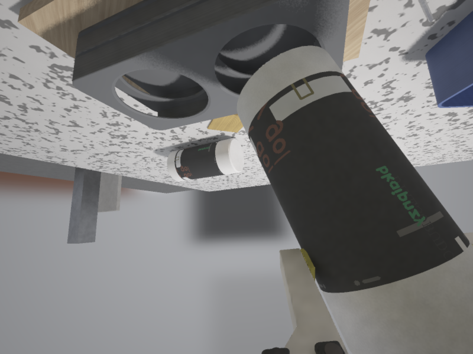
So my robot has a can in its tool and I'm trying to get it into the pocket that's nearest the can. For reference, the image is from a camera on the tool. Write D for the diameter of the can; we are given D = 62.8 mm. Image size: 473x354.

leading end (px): [282, 90]
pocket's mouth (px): [267, 70]
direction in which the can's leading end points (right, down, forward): [-0.36, -0.87, 0.35]
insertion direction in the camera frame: [-0.04, -0.98, 0.21]
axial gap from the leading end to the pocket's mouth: 19 mm
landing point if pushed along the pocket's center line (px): [279, 64]
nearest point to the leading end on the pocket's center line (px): [269, 96]
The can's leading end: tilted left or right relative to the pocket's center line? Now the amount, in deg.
left, 21°
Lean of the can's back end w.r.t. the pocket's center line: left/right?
right
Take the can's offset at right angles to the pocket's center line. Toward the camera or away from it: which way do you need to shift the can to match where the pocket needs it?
Away
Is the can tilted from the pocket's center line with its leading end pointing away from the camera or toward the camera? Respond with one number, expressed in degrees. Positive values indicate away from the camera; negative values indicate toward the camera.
5
